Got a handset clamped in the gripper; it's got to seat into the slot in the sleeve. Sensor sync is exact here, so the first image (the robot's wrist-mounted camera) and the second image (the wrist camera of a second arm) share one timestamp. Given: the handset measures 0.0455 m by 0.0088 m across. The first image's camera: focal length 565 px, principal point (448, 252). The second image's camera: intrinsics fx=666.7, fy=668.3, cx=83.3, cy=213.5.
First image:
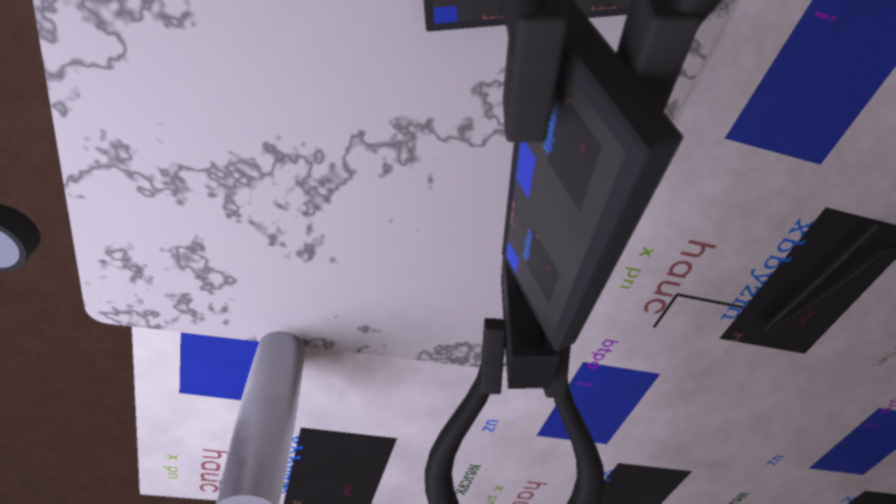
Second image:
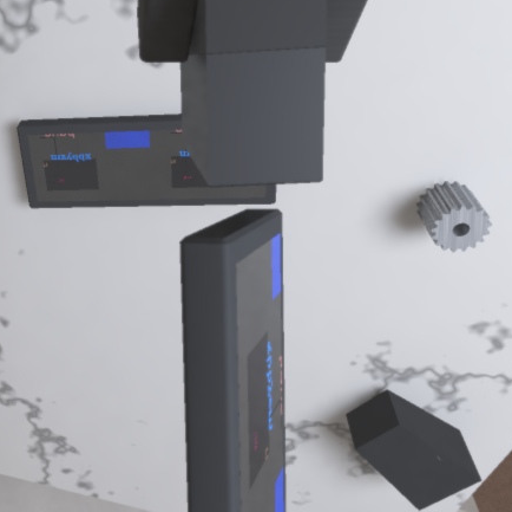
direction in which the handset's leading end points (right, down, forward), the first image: [0.04, 0.45, 0.89]
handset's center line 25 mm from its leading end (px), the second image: (240, 344)
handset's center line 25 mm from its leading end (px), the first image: (544, 268)
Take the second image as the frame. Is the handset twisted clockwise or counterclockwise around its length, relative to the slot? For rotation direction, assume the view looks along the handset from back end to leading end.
counterclockwise
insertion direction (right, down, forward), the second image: [-0.06, -0.97, -0.23]
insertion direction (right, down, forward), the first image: [0.04, 0.56, 0.83]
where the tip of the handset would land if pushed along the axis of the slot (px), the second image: (237, 165)
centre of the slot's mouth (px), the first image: (529, 294)
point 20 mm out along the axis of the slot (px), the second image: (239, 254)
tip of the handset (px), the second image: (237, 220)
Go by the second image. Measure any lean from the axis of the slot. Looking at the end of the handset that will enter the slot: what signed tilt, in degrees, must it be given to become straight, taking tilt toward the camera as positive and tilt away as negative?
7°
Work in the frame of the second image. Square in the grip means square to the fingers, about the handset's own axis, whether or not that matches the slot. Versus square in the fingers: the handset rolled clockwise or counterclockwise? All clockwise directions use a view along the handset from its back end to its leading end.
counterclockwise
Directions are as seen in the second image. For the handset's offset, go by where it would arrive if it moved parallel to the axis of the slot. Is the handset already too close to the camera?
Yes
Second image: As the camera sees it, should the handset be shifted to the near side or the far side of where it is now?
the far side
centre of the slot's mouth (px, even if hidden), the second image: (238, 159)
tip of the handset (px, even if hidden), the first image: (536, 296)
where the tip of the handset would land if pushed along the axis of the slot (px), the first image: (534, 309)
